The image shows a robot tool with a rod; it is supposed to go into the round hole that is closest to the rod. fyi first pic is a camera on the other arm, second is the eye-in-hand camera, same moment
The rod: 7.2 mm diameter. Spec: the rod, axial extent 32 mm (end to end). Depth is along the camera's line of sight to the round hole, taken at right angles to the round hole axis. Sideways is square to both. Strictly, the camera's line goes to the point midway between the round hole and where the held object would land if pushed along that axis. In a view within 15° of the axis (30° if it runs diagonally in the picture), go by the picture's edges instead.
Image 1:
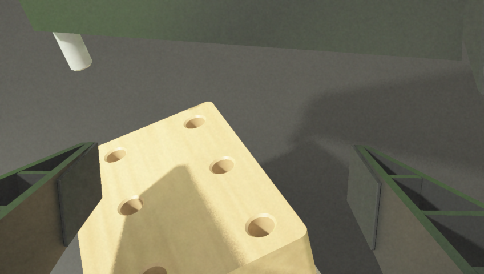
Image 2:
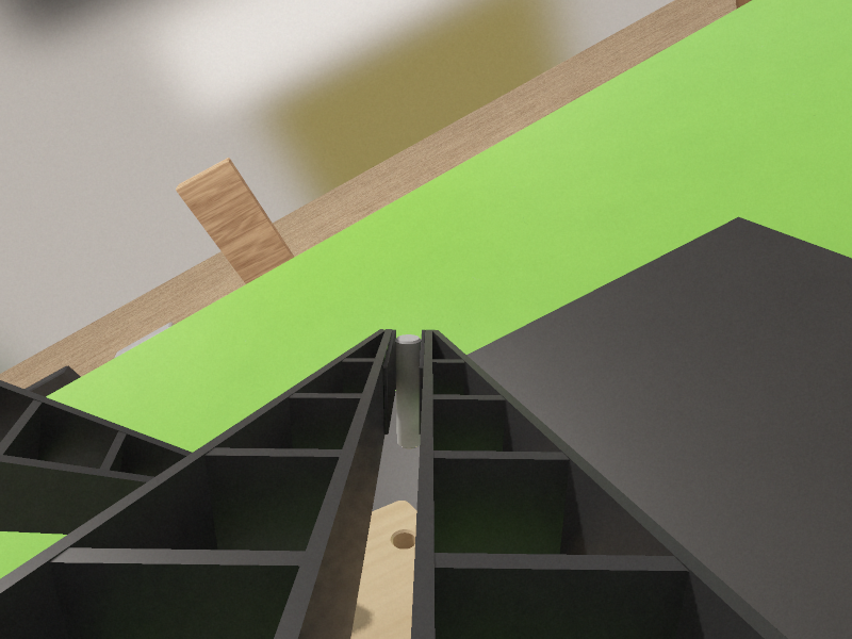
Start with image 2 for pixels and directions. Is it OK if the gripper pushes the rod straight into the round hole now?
No. Shift the rod 1.7 mm left and 2.3 mm away from the camera. Then push it straight in.
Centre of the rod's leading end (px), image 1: [82, 66]
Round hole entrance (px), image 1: [115, 154]
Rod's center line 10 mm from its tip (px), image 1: [68, 38]
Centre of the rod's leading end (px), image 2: [409, 443]
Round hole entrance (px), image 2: [404, 539]
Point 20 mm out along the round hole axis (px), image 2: [404, 484]
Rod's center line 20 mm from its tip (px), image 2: [408, 379]
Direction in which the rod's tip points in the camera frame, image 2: [0.00, 0.96, 0.28]
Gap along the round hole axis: 35.6 mm
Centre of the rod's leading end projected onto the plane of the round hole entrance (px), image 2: [409, 544]
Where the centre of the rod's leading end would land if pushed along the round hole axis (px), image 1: [122, 151]
